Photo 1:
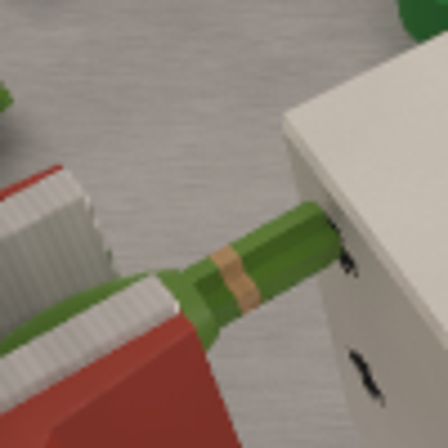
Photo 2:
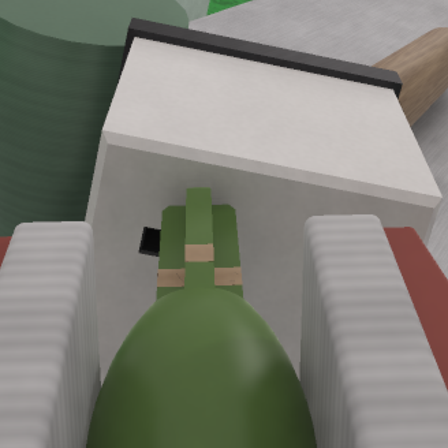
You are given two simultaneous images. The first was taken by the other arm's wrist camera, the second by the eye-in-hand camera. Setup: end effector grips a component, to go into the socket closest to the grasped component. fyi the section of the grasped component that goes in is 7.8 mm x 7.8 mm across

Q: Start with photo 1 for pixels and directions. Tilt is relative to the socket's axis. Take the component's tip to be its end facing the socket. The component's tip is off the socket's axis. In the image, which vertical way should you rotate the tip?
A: Down
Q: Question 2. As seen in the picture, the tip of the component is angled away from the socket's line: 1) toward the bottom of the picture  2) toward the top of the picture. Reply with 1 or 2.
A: 2
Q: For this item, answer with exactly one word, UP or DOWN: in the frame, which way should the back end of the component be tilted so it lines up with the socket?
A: UP
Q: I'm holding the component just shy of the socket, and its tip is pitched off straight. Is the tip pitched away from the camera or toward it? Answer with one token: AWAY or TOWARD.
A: AWAY
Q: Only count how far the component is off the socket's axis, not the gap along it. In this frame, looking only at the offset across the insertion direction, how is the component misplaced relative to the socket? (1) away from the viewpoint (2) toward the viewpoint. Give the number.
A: 2
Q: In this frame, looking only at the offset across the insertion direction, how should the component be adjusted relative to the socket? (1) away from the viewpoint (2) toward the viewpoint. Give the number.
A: 1
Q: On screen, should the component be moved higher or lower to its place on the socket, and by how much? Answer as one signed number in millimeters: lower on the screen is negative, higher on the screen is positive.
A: -2.2 mm
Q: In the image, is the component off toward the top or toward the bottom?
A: Top
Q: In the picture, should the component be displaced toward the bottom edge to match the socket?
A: Yes
